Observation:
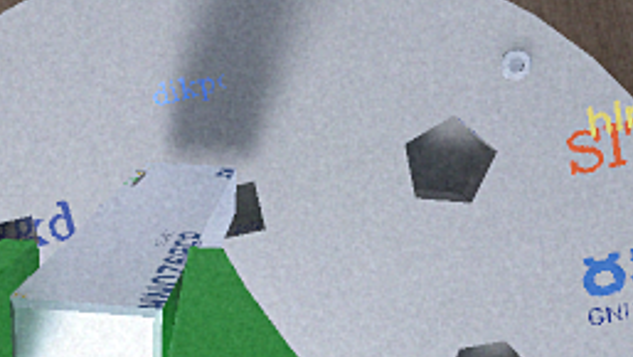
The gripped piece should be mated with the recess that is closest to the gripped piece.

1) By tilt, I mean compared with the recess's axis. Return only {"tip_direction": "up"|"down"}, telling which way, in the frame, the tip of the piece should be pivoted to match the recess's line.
{"tip_direction": "down"}
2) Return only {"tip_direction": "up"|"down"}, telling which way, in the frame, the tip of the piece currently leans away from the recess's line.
{"tip_direction": "up"}
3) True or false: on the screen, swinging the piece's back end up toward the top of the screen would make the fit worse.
False
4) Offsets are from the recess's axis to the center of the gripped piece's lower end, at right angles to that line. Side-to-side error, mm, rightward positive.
-3.0 mm
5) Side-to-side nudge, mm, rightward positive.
3.0 mm
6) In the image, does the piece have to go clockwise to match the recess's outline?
No.
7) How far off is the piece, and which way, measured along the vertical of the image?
6.3 mm toward the top
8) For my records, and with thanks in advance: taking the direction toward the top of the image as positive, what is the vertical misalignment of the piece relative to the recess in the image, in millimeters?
+6.3 mm
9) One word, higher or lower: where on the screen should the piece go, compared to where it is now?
lower
